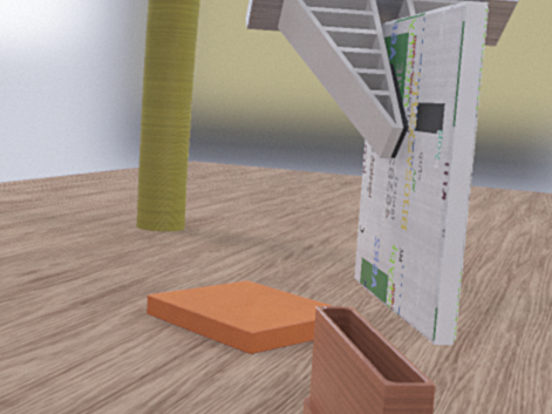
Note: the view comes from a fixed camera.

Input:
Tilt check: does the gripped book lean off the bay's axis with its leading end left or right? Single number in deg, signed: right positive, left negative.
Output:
0
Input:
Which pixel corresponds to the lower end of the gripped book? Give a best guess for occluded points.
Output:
(397, 308)
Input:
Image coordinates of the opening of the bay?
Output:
(367, 339)
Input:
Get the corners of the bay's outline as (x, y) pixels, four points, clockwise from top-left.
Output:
(321, 306), (349, 307), (428, 382), (390, 382)
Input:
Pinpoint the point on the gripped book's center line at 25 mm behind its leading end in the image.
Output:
(404, 231)
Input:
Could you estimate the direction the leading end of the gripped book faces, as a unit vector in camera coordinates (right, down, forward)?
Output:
[-0.06, 0.99, 0.16]
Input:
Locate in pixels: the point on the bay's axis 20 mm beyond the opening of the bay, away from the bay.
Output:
(371, 278)
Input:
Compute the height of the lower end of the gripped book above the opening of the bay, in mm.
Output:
11.0
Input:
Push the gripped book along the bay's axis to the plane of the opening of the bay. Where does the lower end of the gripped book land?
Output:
(394, 341)
